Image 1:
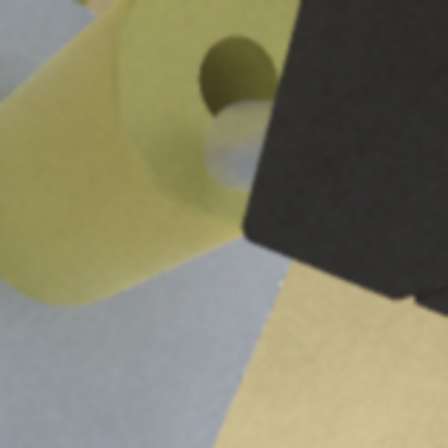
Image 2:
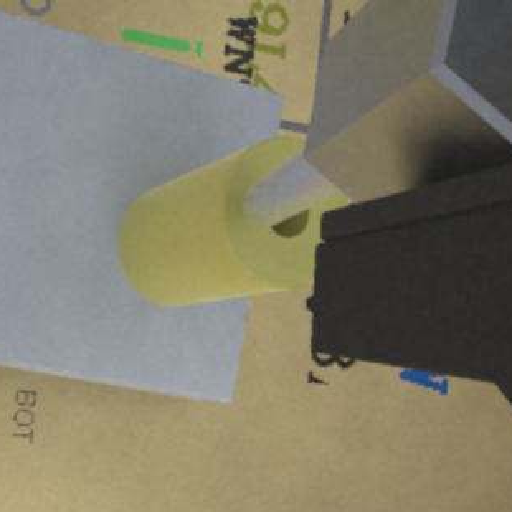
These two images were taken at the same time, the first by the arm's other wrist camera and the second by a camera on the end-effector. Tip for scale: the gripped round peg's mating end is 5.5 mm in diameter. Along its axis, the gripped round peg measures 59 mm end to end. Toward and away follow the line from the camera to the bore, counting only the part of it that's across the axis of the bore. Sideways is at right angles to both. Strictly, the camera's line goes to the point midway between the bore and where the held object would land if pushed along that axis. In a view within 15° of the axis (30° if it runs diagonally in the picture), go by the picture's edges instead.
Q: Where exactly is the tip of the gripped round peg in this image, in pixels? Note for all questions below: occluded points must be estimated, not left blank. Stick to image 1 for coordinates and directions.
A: (239, 146)

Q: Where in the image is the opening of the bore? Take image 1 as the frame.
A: (239, 82)

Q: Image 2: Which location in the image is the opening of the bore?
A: (288, 212)

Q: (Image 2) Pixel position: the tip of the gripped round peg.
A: (264, 203)

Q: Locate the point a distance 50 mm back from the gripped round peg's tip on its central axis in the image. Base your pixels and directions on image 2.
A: (497, 63)

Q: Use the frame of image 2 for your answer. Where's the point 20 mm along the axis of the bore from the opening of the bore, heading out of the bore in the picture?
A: (407, 178)

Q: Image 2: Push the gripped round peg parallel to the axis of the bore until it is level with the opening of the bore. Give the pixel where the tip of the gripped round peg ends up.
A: (250, 208)

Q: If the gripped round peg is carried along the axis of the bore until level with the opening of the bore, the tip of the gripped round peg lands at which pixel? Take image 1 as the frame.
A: (216, 159)

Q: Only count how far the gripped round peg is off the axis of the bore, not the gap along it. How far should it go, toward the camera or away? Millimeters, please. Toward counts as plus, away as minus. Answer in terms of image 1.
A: -4 mm

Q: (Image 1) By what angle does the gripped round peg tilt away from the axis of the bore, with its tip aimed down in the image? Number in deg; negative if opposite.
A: -12.9

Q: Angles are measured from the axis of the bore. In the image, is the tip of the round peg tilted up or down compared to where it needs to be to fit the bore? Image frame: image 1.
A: up

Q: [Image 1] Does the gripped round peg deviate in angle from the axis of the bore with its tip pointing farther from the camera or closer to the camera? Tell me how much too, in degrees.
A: Farther, 12.3 degrees

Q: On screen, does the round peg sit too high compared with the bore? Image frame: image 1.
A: No

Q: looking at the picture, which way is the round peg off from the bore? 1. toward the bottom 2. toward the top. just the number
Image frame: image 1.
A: 1

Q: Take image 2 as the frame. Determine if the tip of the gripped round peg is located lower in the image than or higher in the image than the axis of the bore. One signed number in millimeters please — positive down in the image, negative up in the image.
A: -2

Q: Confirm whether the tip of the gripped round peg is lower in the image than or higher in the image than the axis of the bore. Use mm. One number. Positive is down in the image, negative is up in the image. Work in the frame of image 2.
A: -2
